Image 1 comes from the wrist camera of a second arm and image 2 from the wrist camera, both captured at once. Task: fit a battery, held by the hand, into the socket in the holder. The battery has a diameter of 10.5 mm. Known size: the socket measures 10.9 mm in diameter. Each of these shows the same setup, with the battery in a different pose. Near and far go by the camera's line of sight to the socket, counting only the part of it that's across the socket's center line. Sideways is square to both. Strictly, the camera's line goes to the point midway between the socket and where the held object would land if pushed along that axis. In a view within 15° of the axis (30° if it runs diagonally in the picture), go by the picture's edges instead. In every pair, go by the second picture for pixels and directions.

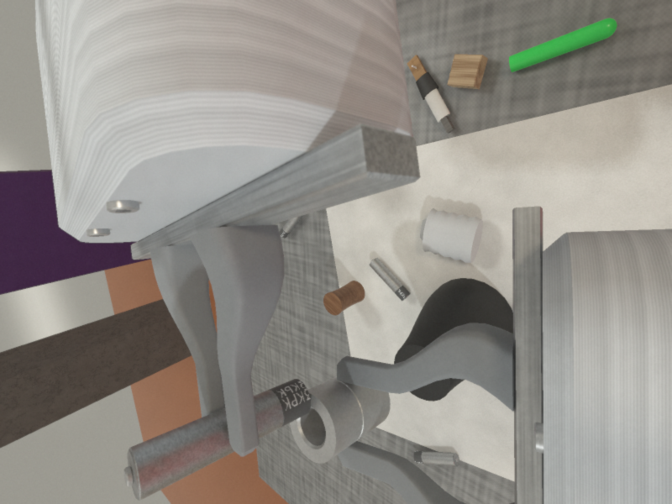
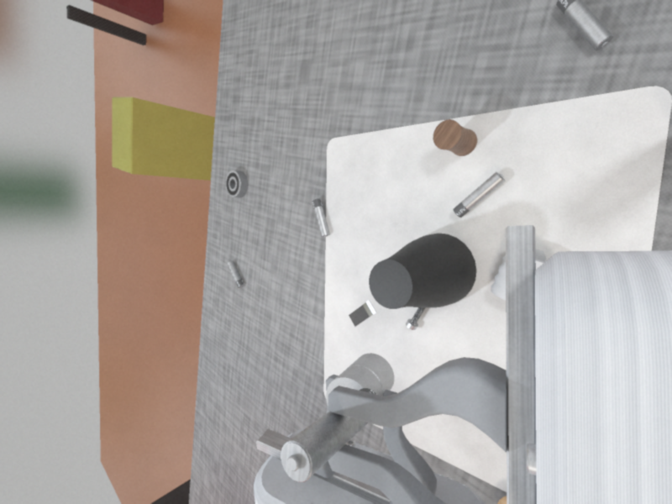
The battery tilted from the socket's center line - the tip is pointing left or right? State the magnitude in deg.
right, 7°
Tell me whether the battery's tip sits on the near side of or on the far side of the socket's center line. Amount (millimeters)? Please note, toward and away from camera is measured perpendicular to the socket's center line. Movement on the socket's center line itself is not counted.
near side, 7 mm
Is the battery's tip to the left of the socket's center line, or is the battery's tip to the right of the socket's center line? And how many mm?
right, 5 mm
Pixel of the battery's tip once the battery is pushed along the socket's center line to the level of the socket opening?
(368, 401)
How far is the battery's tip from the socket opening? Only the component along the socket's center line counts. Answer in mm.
1 mm

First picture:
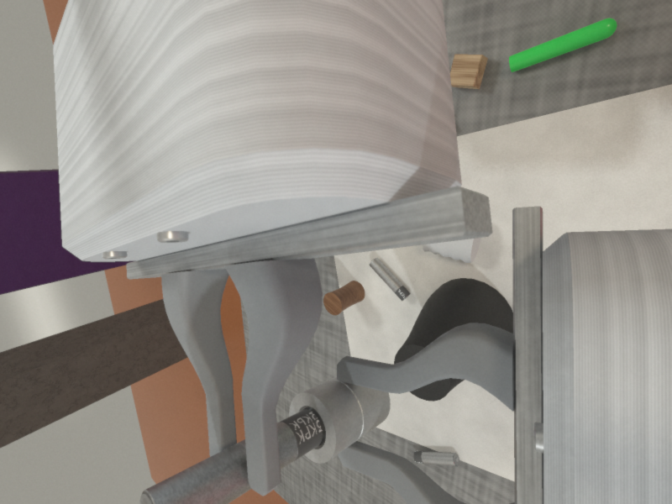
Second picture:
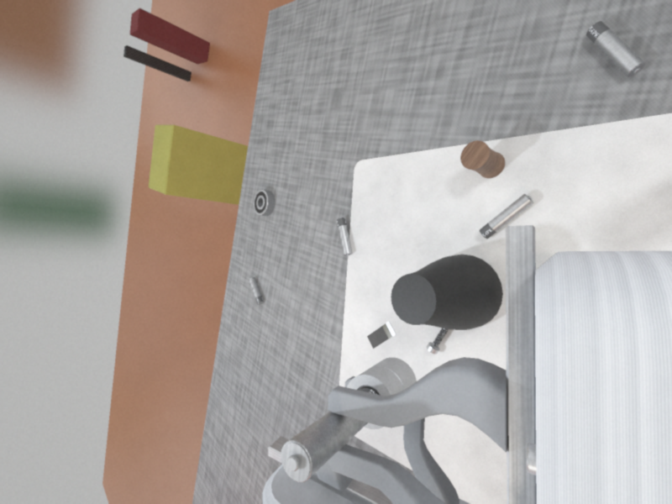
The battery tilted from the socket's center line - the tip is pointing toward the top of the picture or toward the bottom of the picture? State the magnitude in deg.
0°
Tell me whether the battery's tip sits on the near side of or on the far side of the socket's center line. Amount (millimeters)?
0 mm
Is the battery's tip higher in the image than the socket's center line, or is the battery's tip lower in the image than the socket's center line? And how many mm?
0 mm
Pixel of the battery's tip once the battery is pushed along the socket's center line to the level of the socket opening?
(368, 401)
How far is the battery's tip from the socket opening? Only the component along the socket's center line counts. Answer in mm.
0 mm

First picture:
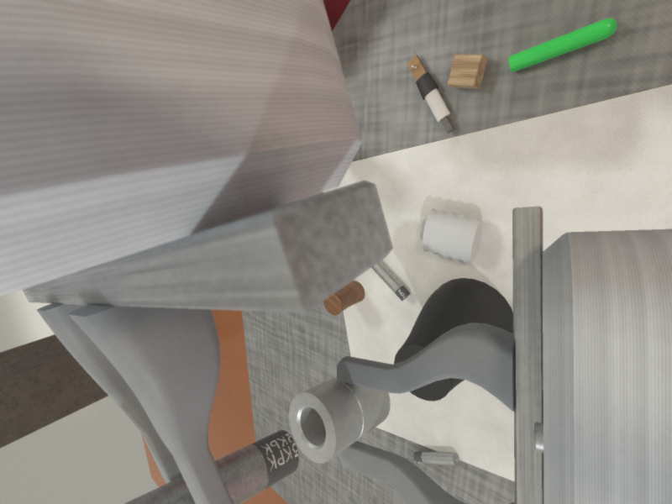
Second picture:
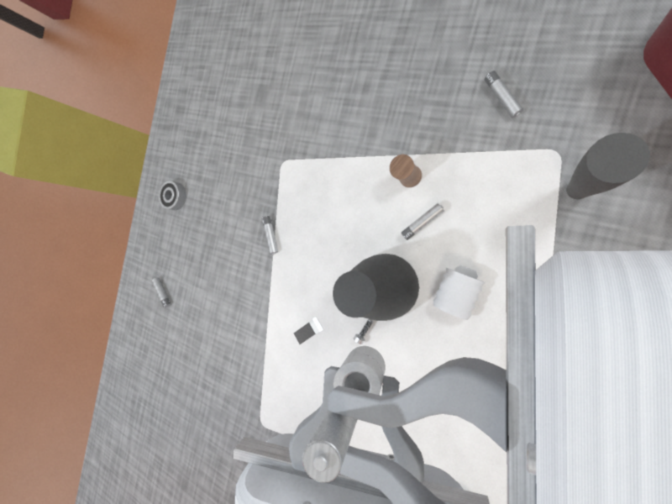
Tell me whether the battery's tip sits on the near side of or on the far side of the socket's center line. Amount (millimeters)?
far side, 2 mm
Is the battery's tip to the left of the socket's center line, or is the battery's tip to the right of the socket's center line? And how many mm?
0 mm
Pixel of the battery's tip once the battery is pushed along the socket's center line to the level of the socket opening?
(353, 390)
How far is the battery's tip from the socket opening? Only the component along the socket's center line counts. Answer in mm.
11 mm

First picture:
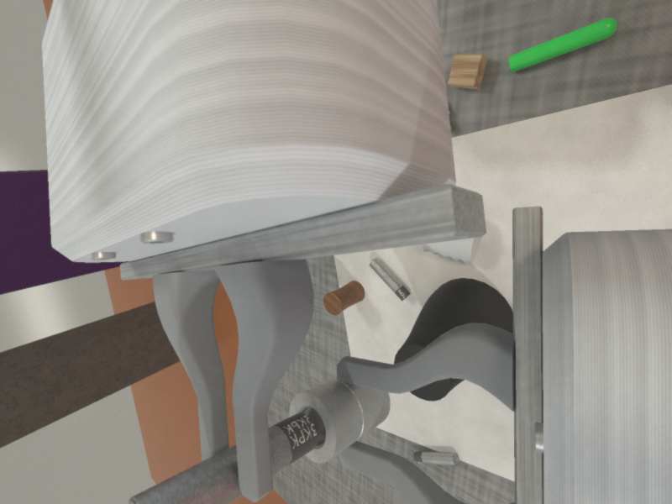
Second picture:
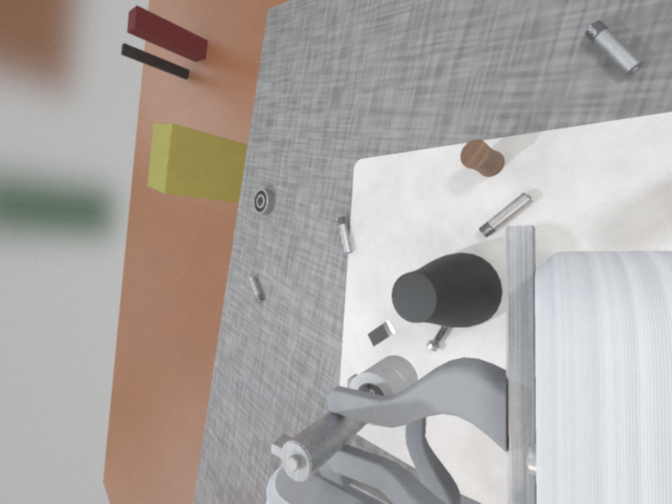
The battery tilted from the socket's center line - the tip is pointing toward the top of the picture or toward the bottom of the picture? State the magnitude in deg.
0°
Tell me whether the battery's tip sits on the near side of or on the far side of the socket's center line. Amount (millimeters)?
0 mm
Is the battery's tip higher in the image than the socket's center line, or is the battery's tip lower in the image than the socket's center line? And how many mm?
0 mm
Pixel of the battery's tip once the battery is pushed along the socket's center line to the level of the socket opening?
(370, 399)
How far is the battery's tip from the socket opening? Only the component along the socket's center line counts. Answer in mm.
2 mm

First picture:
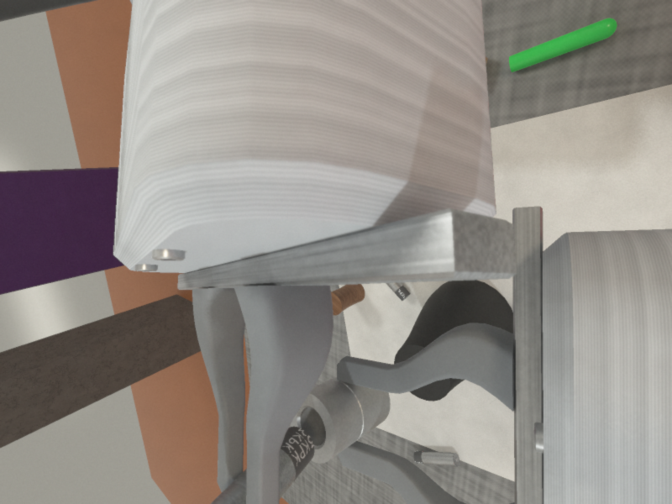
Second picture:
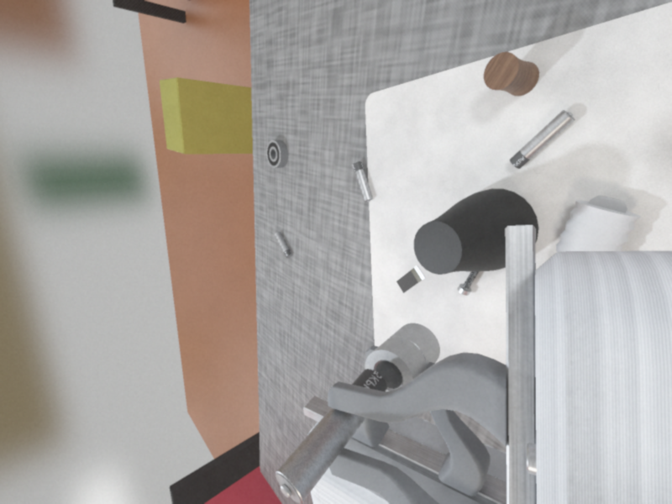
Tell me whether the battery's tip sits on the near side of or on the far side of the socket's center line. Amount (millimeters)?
far side, 2 mm
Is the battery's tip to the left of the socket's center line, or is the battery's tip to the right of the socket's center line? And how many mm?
left, 2 mm
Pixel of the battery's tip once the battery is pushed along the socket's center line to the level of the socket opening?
(381, 373)
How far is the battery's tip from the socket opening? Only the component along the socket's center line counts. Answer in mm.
5 mm
